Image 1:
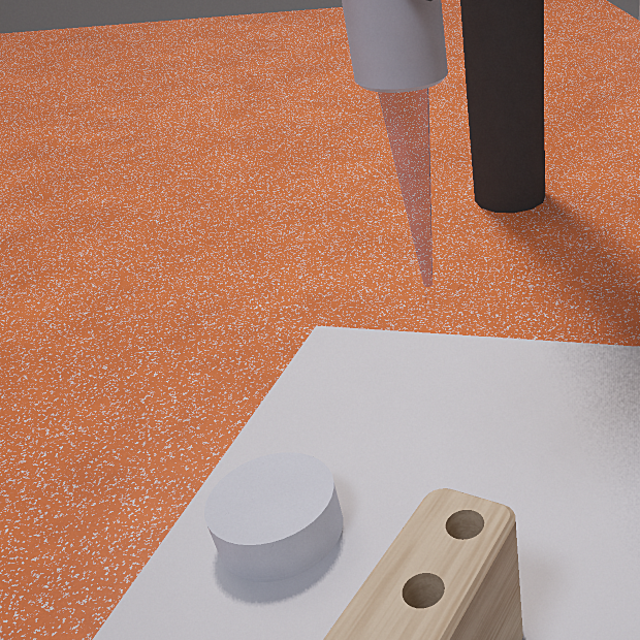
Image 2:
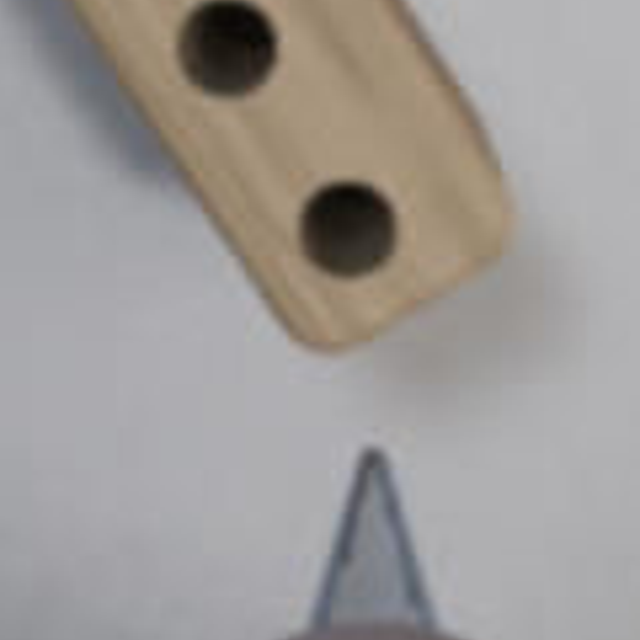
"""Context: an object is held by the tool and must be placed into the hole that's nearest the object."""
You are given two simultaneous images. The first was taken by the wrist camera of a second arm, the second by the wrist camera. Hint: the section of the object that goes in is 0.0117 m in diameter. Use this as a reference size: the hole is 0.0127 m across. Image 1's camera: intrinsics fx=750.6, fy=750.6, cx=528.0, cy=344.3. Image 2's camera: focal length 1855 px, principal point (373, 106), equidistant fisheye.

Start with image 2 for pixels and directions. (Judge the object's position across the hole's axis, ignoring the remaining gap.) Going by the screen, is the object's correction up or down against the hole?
The correction is down on the screen.
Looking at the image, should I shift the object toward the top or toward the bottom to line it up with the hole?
Shift it toward the bottom of the image.
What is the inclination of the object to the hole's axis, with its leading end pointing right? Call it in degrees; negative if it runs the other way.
0
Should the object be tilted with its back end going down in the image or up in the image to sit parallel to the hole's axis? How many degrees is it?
0°
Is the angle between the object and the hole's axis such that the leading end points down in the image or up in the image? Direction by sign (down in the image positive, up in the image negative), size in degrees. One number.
0
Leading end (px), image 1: (428, 284)
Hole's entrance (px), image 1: (464, 524)
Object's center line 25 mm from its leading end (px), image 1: (416, 194)
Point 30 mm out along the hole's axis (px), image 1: (456, 456)
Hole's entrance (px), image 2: (347, 230)
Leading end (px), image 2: (373, 461)
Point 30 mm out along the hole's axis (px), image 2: (344, 288)
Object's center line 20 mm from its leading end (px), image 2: (373, 557)
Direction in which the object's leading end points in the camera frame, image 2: [0.00, -0.15, 0.99]
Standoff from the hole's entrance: 88.6 mm
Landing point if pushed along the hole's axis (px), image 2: (373, 225)
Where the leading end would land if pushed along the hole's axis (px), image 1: (458, 519)
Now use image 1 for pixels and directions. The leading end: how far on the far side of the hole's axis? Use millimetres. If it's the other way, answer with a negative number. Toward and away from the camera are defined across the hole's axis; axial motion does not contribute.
2.6
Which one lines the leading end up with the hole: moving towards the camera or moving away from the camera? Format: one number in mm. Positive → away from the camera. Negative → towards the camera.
-2.6
